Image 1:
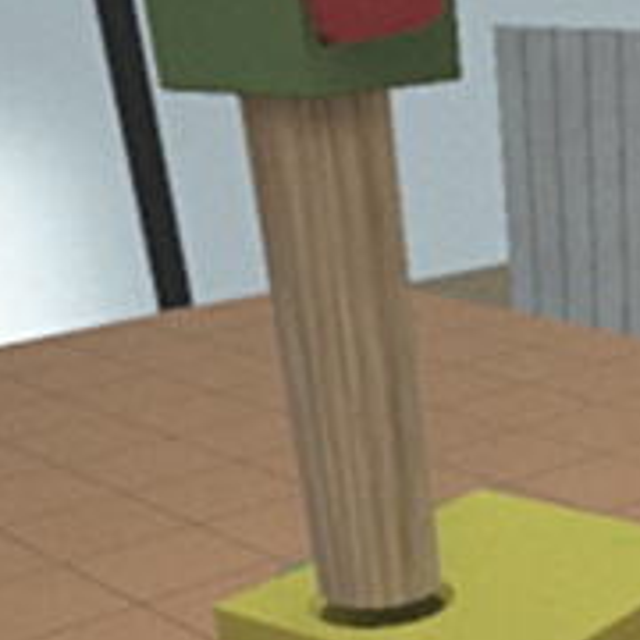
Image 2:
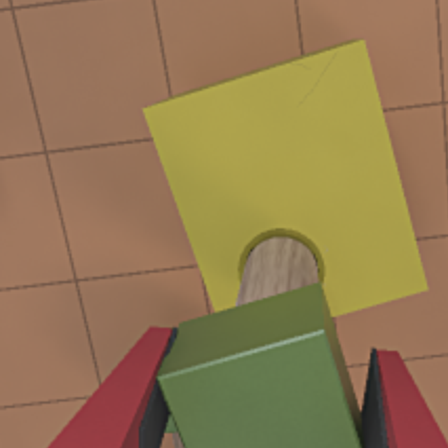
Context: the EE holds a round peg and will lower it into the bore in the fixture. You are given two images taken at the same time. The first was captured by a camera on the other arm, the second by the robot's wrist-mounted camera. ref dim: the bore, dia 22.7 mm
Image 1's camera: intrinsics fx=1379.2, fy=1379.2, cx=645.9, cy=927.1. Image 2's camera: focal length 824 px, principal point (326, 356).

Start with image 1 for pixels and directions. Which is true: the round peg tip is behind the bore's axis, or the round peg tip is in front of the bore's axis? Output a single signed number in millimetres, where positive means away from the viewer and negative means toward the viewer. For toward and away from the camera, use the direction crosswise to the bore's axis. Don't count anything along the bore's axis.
0.1
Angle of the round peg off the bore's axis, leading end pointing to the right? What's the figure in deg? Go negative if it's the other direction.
0
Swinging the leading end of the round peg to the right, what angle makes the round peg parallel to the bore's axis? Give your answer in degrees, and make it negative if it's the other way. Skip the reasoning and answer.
0
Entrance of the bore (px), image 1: (381, 599)
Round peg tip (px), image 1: (380, 583)
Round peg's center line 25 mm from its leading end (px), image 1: (361, 442)
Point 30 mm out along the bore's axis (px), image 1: (358, 430)
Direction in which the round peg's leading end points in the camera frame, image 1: [0.02, 0.81, 0.59]
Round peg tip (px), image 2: (281, 273)
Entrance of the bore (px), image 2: (281, 271)
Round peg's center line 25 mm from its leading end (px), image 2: (279, 297)
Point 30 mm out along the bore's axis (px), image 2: (278, 300)
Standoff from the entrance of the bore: 2.9 mm
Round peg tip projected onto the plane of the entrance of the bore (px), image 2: (281, 270)
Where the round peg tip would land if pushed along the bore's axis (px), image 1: (382, 598)
